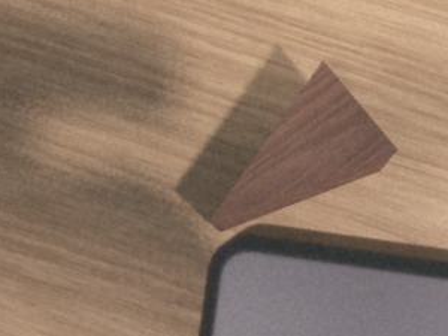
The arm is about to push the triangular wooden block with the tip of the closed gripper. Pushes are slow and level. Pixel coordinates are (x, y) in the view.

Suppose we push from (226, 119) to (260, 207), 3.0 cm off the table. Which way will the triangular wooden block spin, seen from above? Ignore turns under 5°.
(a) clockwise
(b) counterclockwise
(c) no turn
b
